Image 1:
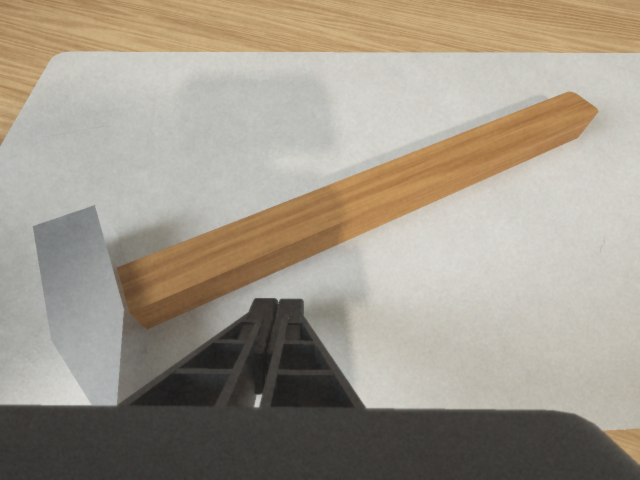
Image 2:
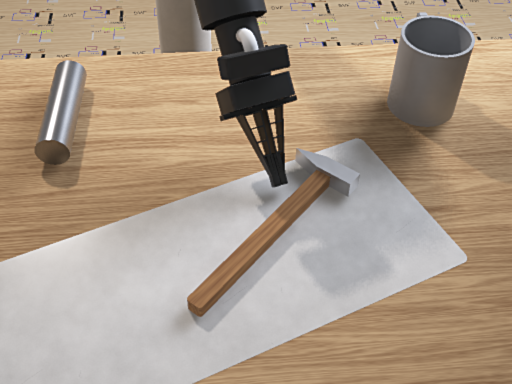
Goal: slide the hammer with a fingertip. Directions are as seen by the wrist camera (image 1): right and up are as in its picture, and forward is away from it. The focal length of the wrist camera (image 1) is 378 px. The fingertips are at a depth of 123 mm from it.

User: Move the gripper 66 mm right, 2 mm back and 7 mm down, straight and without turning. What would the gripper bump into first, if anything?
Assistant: Nothing

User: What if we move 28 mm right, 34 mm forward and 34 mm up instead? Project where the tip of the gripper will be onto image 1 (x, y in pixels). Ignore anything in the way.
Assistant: (354, 217)
